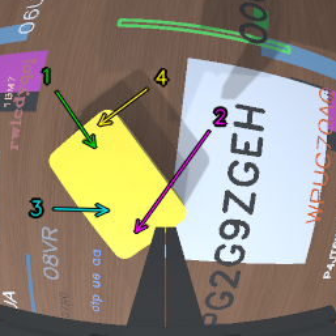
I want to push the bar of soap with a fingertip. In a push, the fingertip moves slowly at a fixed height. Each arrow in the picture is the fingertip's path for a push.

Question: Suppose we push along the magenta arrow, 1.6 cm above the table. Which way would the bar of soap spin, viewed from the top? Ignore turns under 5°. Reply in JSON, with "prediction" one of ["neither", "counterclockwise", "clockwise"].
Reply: {"prediction": "clockwise"}
